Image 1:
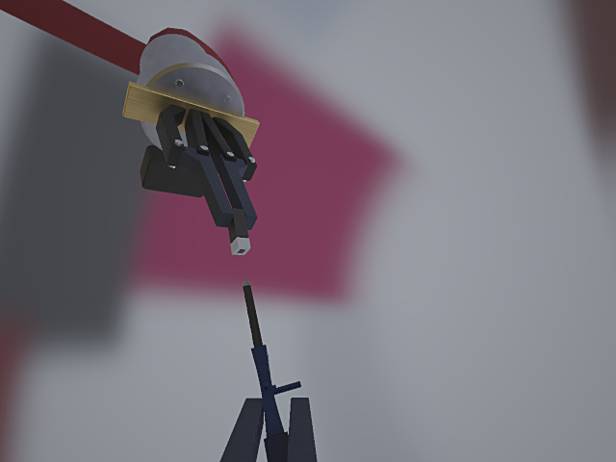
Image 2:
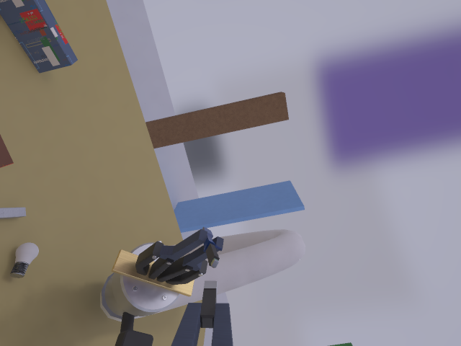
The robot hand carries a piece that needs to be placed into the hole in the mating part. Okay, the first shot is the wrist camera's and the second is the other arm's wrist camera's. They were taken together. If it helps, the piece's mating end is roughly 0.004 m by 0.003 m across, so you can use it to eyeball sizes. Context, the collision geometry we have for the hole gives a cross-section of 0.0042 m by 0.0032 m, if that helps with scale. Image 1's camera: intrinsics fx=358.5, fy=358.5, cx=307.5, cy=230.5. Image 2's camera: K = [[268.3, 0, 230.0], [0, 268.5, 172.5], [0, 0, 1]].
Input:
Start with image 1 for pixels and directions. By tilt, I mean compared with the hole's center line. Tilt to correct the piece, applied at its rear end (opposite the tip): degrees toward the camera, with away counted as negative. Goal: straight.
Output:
-21°
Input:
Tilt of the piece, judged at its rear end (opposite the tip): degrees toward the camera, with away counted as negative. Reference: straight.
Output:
21°
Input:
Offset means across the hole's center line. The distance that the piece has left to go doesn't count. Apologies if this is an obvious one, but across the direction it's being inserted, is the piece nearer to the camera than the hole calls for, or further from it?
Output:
further
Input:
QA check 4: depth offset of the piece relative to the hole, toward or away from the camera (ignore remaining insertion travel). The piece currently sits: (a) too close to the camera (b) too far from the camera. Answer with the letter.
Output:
b
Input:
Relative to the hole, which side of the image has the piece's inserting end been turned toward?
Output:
Left
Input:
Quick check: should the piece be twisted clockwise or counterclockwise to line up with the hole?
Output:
clockwise
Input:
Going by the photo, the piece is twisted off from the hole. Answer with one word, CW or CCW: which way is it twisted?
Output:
CCW
